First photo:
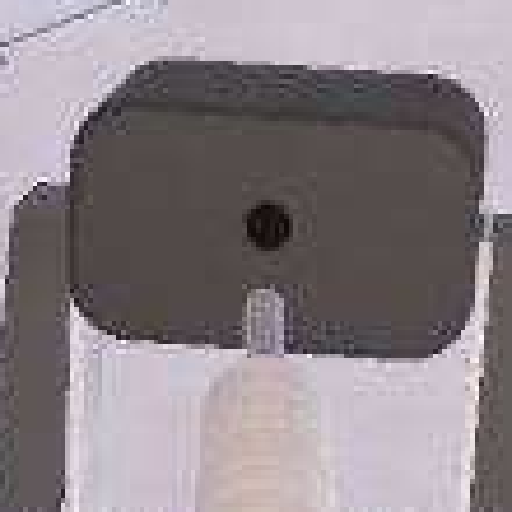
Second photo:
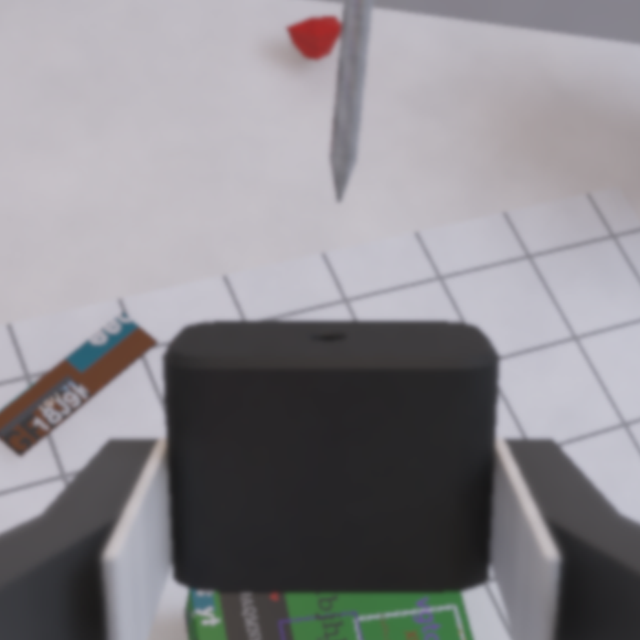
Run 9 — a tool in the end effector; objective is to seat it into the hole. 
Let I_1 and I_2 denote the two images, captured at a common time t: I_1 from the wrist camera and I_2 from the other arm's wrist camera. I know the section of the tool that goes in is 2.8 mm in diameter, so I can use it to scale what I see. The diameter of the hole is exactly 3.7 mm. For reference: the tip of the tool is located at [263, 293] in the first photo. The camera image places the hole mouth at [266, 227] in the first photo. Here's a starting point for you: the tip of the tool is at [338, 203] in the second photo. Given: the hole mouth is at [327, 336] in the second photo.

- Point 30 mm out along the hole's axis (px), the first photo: [227, 311]
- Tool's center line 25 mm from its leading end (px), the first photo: [264, 376]
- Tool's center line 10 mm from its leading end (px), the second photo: [349, 96]
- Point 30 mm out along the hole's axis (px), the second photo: [327, 25]
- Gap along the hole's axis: 13.7 mm
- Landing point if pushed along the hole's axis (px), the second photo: [338, 340]
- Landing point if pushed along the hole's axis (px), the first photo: [279, 256]
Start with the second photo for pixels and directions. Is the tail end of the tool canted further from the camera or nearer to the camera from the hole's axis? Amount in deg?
0°
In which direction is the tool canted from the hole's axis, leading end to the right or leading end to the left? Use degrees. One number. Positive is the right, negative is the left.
-6
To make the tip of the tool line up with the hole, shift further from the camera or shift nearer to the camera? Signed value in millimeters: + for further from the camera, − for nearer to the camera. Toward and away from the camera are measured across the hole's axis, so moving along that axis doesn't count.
2.3
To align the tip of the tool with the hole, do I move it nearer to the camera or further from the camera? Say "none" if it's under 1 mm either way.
Further
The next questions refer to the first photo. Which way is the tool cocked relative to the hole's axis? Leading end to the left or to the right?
Left
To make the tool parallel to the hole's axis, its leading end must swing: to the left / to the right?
Right
